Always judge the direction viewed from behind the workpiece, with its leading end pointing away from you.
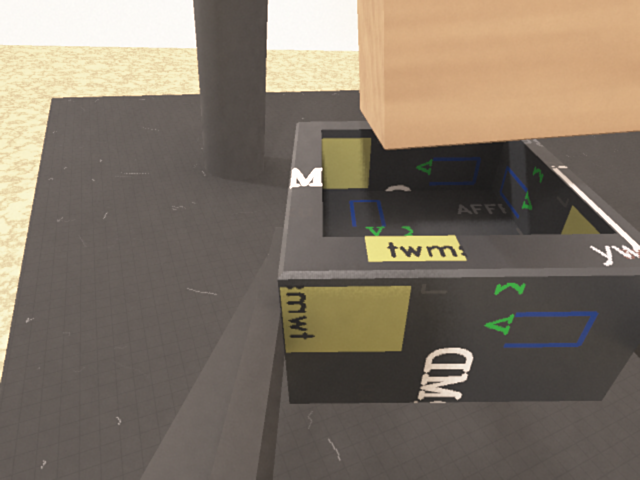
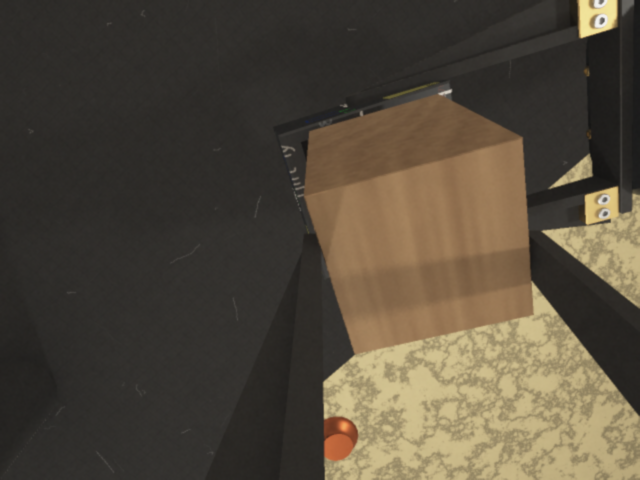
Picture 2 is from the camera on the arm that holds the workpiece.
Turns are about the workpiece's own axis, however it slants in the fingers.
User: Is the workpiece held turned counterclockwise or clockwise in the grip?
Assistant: counterclockwise

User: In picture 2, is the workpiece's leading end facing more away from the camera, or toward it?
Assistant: away
